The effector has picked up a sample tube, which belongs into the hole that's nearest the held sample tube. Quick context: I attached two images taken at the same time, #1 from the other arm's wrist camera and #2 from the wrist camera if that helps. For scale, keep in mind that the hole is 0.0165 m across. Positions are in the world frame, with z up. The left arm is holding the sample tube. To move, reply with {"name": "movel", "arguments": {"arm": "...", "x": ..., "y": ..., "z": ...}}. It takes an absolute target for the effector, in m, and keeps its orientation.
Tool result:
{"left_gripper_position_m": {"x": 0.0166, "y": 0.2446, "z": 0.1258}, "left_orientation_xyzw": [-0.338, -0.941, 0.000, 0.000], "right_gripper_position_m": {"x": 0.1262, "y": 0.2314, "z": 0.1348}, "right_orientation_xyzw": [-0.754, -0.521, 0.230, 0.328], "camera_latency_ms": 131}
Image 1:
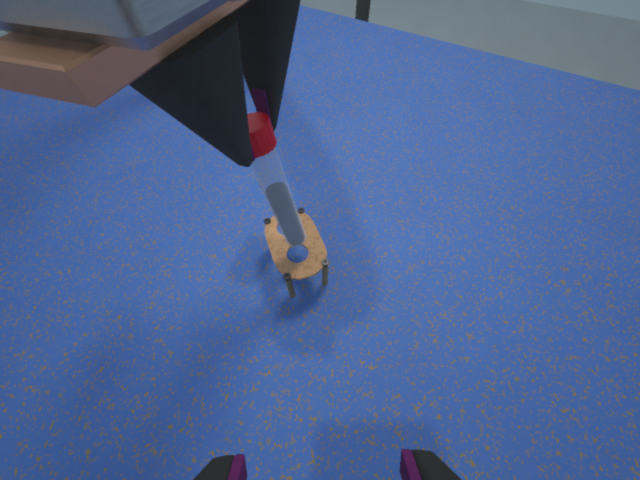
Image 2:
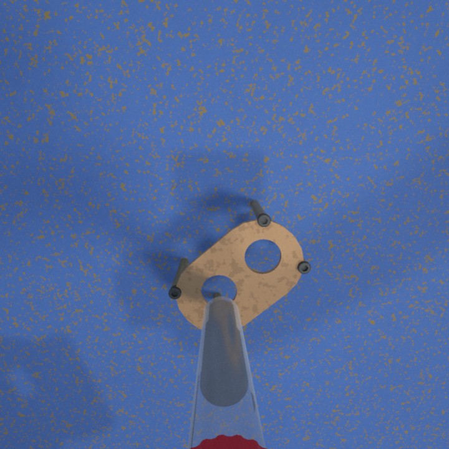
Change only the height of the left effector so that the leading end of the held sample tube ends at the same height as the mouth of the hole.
{"name": "movel", "arguments": {"arm": "left", "x": 0.0166, "y": 0.2446, "z": 0.1087}}
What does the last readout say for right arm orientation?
[-0.754, -0.521, 0.230, 0.328]
